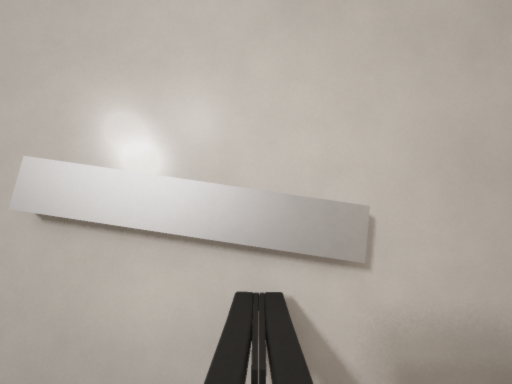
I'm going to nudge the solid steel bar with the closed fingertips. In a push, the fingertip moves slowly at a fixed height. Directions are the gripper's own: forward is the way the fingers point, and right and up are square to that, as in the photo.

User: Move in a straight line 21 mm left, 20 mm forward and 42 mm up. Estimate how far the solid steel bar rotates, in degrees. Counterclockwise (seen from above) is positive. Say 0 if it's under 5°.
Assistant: 12
